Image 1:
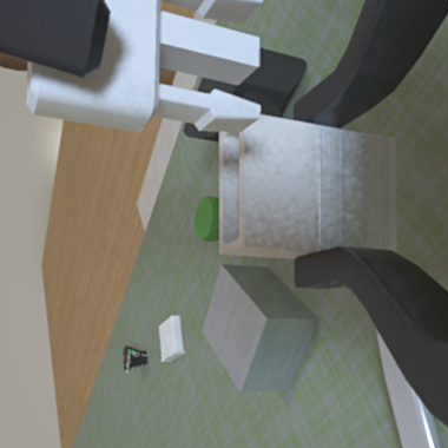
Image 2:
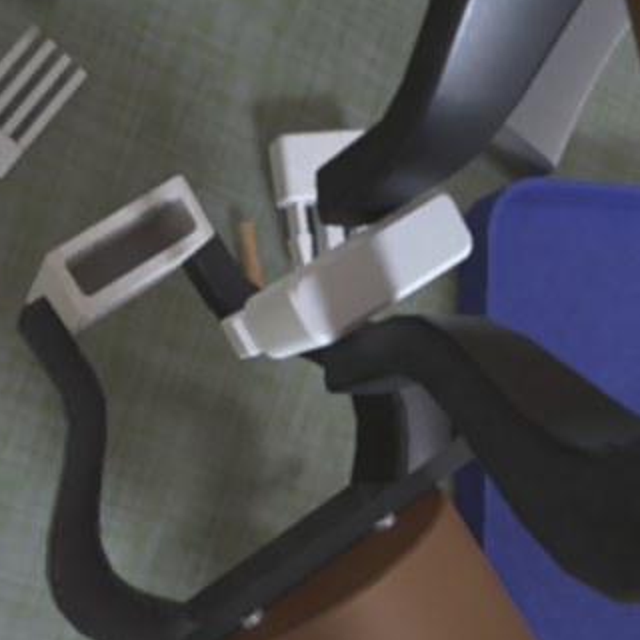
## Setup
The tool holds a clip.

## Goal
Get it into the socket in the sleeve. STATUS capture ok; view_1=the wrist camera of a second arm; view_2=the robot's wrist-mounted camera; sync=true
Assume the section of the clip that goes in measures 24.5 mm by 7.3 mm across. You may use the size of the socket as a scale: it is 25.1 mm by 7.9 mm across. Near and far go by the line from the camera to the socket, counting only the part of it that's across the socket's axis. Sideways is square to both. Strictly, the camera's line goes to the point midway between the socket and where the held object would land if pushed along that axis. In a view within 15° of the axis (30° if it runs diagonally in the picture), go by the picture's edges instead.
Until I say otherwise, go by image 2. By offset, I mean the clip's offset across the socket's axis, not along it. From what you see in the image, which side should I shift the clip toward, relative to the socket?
The left
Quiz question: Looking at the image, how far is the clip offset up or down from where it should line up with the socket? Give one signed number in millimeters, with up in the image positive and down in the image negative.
-12 mm
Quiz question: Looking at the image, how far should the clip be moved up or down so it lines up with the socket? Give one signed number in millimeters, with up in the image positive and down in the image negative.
+12 mm
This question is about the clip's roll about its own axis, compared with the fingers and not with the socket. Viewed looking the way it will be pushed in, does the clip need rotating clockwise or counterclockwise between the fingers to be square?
clockwise
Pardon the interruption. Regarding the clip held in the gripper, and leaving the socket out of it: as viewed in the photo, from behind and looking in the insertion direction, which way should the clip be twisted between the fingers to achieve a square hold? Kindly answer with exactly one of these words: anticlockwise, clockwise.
clockwise
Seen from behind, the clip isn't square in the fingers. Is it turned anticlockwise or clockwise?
anticlockwise
